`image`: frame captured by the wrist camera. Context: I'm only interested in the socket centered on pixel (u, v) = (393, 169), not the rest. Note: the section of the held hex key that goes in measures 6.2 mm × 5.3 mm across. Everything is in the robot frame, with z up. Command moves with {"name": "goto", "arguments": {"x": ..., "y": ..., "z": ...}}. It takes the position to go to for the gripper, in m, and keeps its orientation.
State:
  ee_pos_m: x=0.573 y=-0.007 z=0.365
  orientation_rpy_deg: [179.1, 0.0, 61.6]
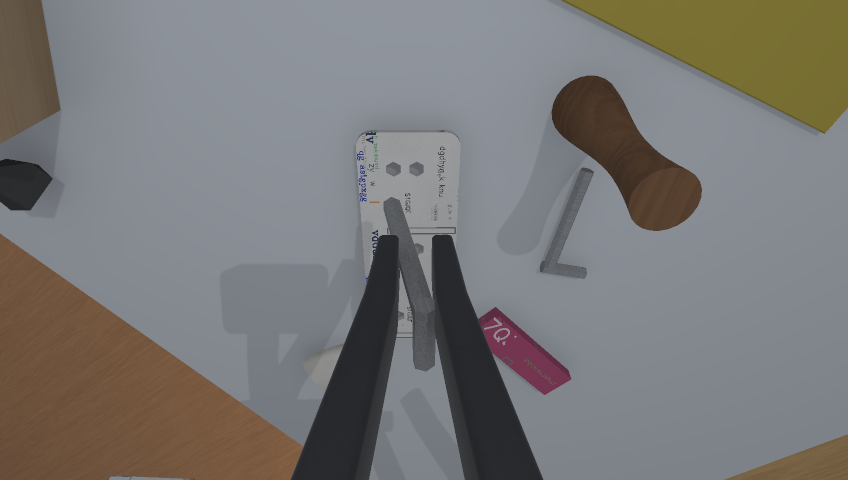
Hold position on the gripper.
{"name": "goto", "arguments": {"x": 0.573, "y": -0.007, "z": 0.365}}
